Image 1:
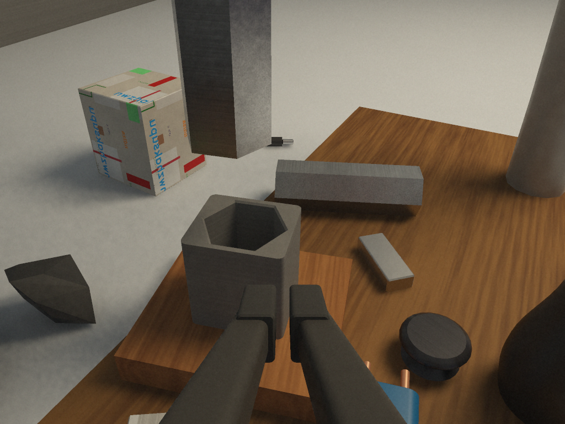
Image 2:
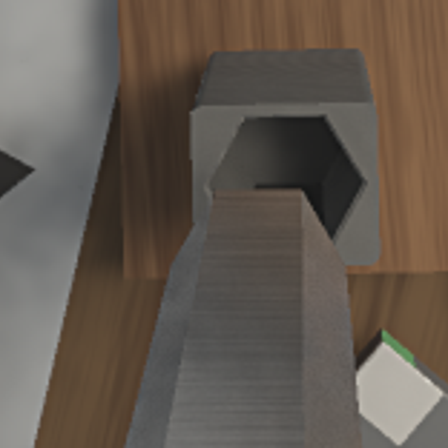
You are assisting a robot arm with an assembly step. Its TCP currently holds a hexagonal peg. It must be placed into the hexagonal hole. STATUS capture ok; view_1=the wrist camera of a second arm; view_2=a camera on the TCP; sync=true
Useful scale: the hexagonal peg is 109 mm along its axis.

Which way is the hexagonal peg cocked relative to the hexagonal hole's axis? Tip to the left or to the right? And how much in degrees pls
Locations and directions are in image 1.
0°
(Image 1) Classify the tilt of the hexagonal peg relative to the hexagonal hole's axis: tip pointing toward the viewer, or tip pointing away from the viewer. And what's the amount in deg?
0°
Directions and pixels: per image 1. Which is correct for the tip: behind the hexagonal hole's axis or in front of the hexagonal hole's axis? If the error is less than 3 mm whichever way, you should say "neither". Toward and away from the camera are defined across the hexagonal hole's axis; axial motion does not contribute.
neither
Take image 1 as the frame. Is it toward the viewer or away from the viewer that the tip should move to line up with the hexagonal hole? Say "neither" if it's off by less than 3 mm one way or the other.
neither
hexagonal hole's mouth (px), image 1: [244, 223]
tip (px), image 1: [228, 138]
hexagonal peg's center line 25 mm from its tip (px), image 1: [224, 81]
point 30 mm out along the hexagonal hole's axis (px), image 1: [241, 169]
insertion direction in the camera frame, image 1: [-0.01, 0.83, 0.56]
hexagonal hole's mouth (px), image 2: [285, 185]
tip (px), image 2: [258, 265]
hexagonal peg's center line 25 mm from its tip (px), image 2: [253, 325]
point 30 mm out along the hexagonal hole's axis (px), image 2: [283, 236]
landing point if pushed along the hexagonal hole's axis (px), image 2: [264, 185]
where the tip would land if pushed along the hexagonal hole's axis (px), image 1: [233, 221]
